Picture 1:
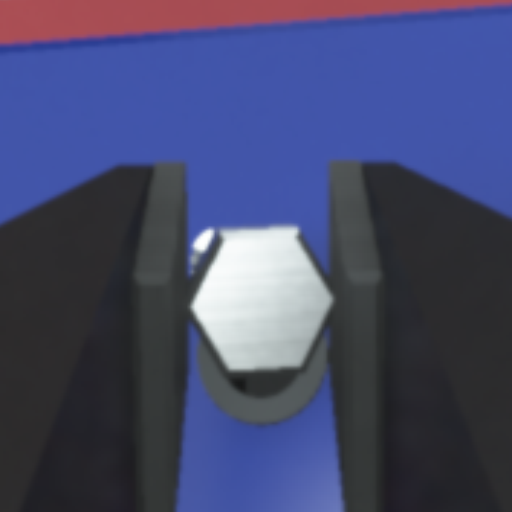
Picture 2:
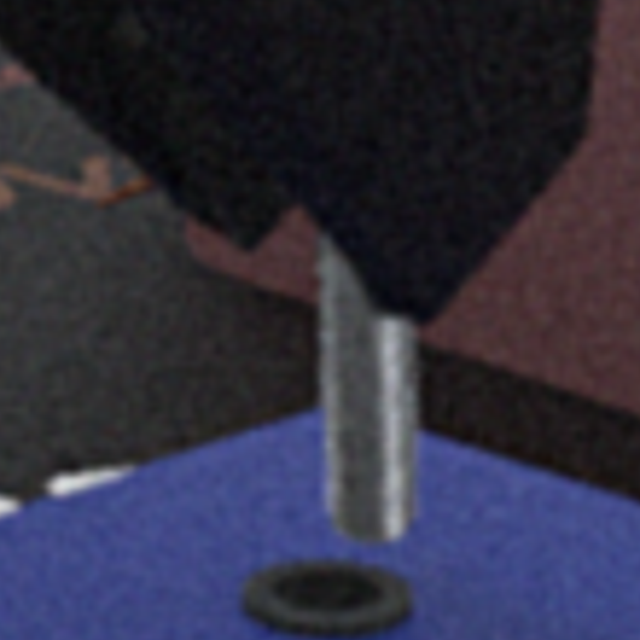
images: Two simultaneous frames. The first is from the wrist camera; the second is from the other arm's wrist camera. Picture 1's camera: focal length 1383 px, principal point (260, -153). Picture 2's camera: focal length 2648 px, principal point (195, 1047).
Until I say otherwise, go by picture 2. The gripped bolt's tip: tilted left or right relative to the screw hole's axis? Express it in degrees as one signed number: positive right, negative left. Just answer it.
3
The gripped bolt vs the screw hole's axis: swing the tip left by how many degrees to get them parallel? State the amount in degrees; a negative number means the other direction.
3
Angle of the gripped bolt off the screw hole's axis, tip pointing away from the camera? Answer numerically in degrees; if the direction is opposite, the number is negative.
21
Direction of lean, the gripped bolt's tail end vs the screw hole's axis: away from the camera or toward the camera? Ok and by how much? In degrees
Toward, 21°
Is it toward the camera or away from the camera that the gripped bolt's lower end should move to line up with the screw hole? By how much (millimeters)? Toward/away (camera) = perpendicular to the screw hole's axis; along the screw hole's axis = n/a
Toward, 7.5 mm
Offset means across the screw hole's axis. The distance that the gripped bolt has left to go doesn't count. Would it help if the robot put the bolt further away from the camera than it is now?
No
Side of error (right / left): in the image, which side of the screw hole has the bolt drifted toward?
Right
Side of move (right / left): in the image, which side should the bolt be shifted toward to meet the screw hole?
Left
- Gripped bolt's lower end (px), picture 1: (222, 262)
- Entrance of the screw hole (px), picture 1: (261, 352)
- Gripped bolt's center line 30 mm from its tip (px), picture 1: (258, 298)
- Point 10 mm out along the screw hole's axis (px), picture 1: (248, 330)
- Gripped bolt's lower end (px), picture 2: (372, 516)
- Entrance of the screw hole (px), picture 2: (327, 590)
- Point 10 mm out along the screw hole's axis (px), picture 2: (333, 444)
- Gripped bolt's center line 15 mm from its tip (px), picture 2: (367, 338)
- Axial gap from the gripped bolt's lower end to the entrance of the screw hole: 2.4 mm
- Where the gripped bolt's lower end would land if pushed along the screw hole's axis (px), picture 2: (371, 549)
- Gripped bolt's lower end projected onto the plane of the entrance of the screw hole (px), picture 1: (226, 268)
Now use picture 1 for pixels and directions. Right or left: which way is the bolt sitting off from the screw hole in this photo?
left
